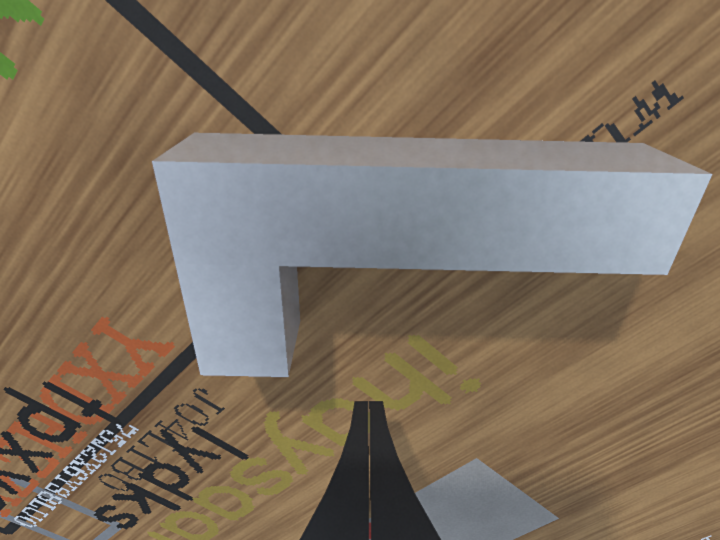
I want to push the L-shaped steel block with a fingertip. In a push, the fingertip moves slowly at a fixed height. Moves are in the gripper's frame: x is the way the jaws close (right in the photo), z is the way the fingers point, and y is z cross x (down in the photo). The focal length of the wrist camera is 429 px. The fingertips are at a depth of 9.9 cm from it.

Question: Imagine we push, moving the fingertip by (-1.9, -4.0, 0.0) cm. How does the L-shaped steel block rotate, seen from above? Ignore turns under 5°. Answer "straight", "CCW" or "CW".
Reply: CW
